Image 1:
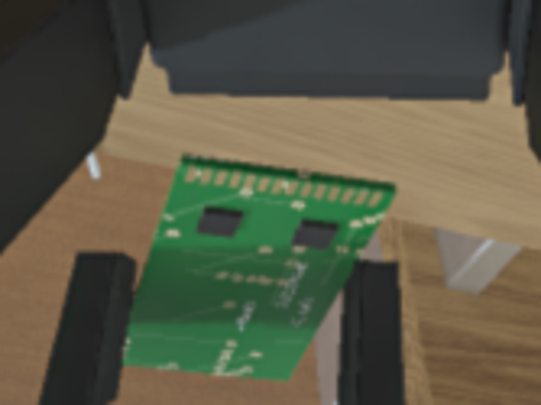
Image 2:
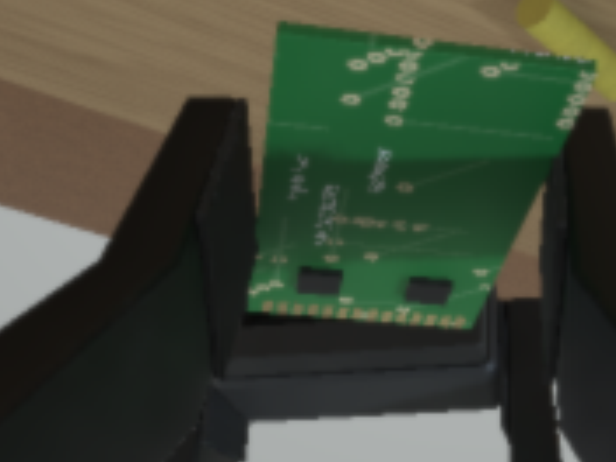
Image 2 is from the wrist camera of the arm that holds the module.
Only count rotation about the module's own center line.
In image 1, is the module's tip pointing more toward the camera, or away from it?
Toward
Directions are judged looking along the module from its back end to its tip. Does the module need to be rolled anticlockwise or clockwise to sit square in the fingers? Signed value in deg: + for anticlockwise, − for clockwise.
0
